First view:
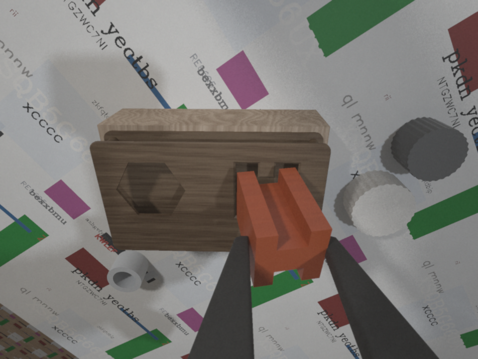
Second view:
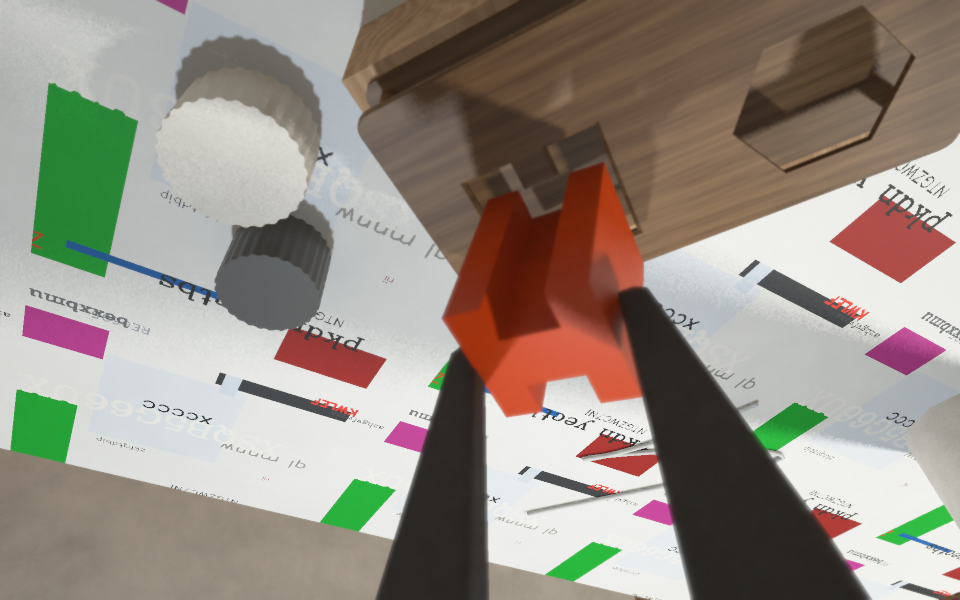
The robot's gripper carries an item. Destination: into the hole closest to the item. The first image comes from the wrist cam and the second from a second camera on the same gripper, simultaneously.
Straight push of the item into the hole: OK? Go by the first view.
No. Tilt the item's tail end 10° to the left and 9° toward the viewer, pivoting on its leading end. Shift the item 0.003 m away from the viewer. Then guide it straight in.
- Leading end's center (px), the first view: [264, 193]
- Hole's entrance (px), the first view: [265, 191]
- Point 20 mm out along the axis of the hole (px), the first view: [268, 213]
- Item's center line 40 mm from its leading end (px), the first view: [289, 255]
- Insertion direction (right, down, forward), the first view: [0.03, -0.46, 0.89]
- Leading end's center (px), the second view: [566, 231]
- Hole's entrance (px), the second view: [555, 209]
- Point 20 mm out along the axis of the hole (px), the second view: [565, 261]
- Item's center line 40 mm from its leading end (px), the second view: [544, 351]
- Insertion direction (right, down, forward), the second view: [-0.02, -0.68, 0.74]
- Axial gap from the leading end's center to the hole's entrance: 0.007 m
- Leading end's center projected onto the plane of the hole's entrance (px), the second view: [562, 215]
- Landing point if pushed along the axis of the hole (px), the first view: [264, 187]
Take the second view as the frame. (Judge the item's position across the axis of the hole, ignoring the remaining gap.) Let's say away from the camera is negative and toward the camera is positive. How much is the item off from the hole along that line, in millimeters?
-2 mm
